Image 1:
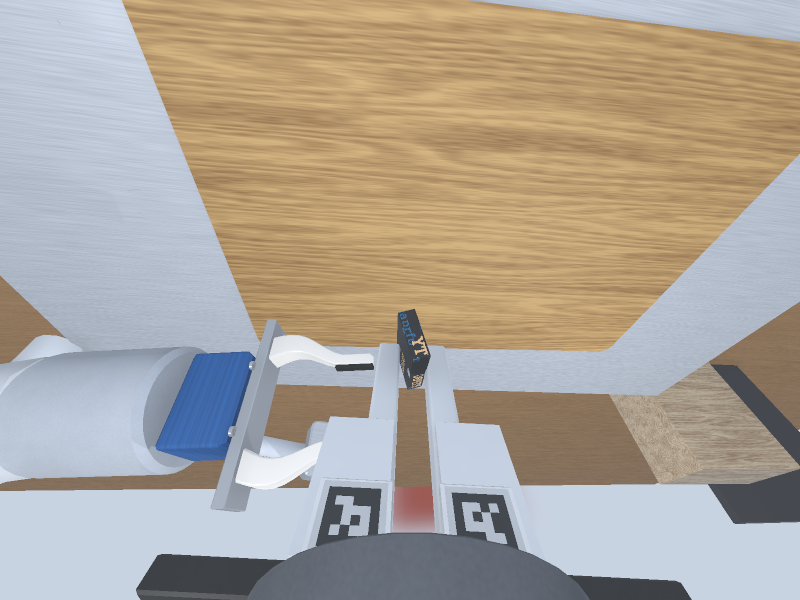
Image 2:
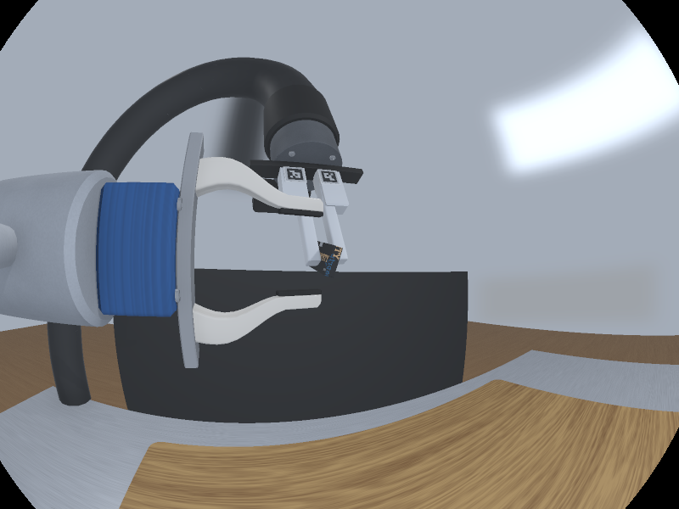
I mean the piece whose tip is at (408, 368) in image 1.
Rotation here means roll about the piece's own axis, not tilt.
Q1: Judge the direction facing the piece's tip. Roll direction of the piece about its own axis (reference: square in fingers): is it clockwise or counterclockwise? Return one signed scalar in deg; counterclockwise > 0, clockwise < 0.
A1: -18
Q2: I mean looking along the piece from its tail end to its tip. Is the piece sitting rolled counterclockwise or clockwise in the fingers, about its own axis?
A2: Counterclockwise
